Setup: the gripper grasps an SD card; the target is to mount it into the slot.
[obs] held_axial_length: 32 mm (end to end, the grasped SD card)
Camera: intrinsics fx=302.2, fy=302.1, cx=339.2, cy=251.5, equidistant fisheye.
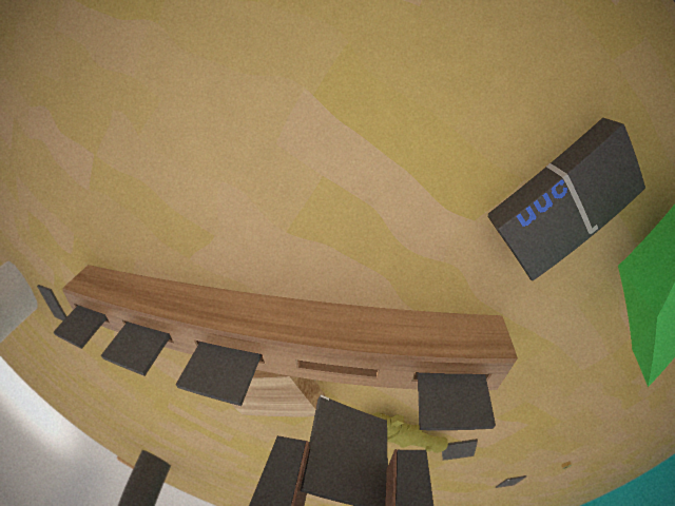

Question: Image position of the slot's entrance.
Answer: (337, 370)

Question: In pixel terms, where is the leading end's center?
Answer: (353, 409)

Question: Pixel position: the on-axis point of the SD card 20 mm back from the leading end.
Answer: (349, 464)

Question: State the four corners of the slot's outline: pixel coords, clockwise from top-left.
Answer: (297, 360), (377, 370), (376, 378), (298, 368)

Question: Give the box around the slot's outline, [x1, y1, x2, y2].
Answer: [297, 360, 377, 378]

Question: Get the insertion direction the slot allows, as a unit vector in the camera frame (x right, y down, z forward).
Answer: [0.13, -0.52, 0.84]

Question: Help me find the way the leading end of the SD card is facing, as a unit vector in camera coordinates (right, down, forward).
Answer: [0.09, -0.37, 0.92]

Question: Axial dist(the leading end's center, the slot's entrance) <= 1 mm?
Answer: No

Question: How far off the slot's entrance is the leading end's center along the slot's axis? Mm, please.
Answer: 12 mm

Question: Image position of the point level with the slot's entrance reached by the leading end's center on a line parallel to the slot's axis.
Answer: (357, 380)

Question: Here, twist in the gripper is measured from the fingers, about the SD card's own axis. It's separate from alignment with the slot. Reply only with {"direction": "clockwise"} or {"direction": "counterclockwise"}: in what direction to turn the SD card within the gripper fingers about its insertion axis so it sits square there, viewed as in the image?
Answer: {"direction": "counterclockwise"}

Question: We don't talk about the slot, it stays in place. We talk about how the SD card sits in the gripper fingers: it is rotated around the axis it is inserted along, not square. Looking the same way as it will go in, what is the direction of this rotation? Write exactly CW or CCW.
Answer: CW

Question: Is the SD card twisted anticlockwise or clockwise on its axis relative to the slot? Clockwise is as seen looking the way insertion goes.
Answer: Clockwise

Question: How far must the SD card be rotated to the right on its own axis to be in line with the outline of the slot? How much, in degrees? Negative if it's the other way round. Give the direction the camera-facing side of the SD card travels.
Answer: -26

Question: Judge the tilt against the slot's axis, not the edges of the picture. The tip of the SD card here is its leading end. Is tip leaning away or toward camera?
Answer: away

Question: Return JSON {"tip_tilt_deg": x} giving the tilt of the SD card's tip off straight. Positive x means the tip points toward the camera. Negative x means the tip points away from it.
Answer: {"tip_tilt_deg": -10}

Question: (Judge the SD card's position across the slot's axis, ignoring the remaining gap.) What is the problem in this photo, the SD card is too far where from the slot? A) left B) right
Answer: B

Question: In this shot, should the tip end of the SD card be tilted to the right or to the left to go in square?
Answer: It should be tilted to the right.

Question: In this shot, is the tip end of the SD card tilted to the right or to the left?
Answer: It's tilted to the left.

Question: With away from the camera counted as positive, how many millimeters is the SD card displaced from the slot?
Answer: 4 mm

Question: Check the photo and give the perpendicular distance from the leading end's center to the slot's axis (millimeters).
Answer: 8
